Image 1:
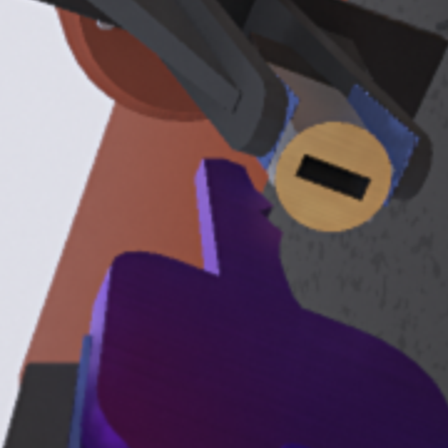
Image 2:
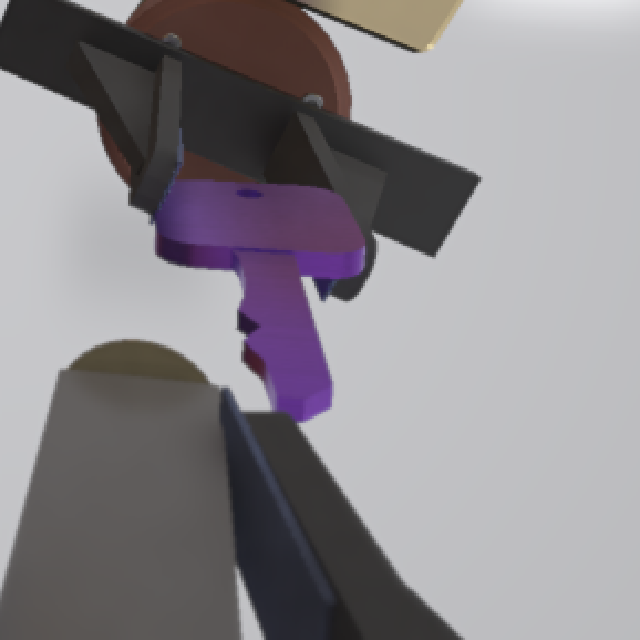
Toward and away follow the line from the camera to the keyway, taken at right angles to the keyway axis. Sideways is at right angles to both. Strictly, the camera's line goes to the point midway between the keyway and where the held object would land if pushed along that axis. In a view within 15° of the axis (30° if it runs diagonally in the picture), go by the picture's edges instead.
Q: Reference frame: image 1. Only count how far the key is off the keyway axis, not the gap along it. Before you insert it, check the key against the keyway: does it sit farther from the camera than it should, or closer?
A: Closer

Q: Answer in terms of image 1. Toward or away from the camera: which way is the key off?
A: Toward the camera

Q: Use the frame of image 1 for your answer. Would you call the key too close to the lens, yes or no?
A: Yes

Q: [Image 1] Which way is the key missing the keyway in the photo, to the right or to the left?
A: It's missing it to the left.

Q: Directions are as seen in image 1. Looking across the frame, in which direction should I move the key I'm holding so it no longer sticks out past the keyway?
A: To the right.

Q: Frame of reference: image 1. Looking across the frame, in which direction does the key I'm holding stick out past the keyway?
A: To the left.

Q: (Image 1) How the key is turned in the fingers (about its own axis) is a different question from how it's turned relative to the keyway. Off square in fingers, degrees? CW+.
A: +22°
